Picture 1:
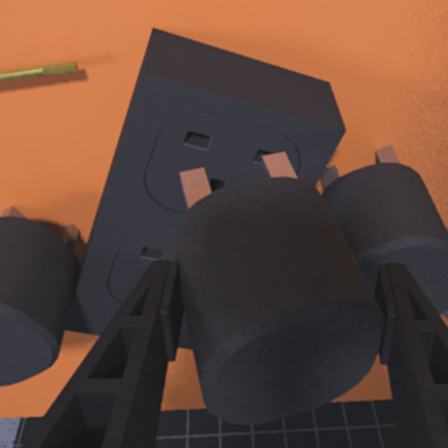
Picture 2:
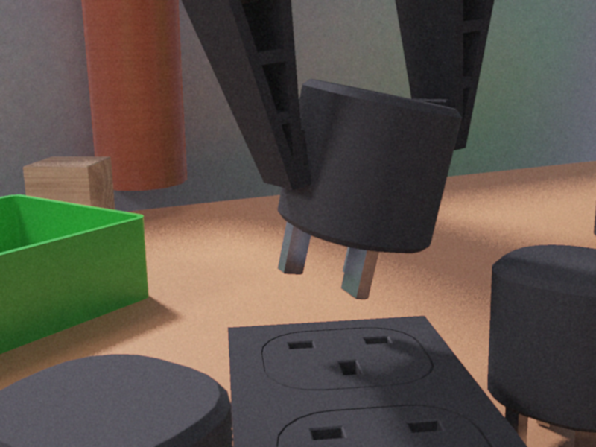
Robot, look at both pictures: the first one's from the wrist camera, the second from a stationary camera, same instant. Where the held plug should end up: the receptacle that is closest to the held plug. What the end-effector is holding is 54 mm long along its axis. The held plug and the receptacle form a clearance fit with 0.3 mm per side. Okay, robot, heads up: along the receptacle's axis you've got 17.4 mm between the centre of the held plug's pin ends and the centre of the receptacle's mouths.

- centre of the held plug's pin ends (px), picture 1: [234, 191]
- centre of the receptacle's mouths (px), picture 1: [222, 173]
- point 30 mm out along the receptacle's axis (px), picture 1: [225, 245]
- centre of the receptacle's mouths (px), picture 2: [345, 355]
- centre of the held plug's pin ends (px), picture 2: [339, 285]
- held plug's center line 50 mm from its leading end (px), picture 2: [379, 107]
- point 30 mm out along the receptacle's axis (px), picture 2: [344, 250]
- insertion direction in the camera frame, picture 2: [0.02, 0.97, 0.23]
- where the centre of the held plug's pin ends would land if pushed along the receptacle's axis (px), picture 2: [340, 344]
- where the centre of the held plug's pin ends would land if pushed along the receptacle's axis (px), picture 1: [231, 152]
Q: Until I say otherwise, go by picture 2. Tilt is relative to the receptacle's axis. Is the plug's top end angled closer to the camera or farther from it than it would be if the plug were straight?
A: It's angled farther from the camera.
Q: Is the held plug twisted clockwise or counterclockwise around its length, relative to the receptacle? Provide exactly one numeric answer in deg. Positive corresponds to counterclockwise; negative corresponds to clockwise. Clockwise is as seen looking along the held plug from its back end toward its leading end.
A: +22
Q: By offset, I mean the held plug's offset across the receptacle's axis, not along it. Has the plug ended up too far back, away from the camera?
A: Yes
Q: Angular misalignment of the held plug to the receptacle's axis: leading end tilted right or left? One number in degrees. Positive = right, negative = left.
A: -12
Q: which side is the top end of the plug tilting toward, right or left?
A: right
